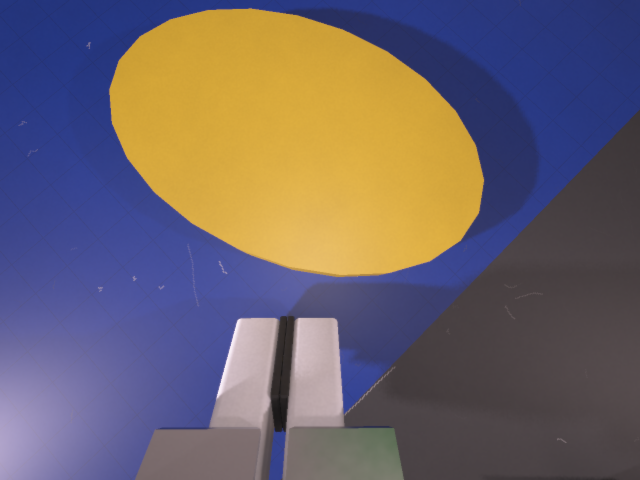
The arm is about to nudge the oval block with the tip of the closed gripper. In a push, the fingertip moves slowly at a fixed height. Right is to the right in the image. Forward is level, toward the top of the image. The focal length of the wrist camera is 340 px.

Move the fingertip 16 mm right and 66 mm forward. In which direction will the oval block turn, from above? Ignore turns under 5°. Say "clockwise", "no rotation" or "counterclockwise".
counterclockwise

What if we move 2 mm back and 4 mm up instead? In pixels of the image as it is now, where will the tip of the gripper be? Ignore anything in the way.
[287, 340]
